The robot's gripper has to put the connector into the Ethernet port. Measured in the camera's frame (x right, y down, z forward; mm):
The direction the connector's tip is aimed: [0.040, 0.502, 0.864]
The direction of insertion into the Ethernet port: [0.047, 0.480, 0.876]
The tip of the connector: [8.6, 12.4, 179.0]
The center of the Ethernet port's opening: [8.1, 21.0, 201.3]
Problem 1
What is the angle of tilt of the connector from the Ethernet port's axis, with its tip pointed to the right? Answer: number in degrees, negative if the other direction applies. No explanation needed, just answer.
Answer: 0

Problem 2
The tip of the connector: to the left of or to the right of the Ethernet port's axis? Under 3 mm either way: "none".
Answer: none

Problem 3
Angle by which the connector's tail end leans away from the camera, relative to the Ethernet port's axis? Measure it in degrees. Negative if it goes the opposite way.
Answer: 1

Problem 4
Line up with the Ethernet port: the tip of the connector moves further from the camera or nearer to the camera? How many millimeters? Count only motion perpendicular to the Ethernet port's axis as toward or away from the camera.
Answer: further, 3.1 mm
